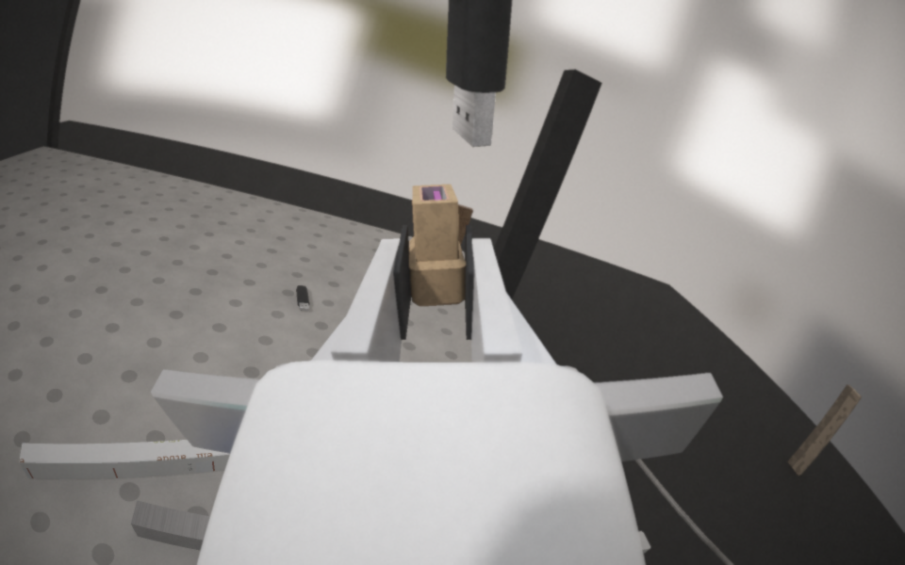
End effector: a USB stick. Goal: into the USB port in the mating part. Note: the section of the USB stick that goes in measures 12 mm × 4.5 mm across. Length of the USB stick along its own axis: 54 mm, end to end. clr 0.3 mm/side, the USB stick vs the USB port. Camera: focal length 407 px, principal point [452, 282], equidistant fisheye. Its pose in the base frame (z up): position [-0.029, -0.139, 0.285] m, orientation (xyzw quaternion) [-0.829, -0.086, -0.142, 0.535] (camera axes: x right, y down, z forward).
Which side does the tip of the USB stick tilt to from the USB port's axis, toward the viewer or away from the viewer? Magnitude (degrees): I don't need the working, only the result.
away, 13°
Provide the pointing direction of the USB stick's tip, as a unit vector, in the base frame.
[0.28, 0.27, -0.92]
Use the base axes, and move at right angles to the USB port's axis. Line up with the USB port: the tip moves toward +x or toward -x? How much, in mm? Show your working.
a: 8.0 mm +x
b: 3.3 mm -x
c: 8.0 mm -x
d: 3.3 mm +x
Move to the right ≈ -8.5 mm, along [0.94, 0.00, 0.34]
Move away from the viewer ≈ -0.9 mm, along [-0.01, 1.00, 0.04]
x: -8.5 × 0.94 + -0.9 × -0.01 = -8.0 mm
Final answer: c
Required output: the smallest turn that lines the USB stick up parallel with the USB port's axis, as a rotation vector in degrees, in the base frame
[-13, -3, -5]
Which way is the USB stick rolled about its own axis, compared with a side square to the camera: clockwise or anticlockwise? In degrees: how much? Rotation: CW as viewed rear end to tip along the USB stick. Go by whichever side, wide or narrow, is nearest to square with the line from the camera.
anticlockwise, 23°
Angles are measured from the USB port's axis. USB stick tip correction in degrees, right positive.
3
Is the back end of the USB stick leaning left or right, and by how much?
Right, 3°
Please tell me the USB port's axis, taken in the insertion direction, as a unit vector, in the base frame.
[0.34, 0.04, -0.94]
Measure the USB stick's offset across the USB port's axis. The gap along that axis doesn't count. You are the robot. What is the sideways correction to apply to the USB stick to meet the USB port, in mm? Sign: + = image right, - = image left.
-8.5 mm
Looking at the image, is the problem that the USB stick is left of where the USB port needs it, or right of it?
It's right of it.
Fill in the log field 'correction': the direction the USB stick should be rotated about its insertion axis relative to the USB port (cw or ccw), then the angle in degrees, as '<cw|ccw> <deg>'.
cw 15
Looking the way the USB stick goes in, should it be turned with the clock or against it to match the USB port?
With it
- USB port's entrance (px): [433, 193]
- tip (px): [471, 137]
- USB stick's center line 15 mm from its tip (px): [475, 70]
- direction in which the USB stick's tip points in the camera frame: [-0.04, 0.76, 0.64]
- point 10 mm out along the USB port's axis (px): [432, 149]
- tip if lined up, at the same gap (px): [431, 138]
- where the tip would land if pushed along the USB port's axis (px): [471, 191]
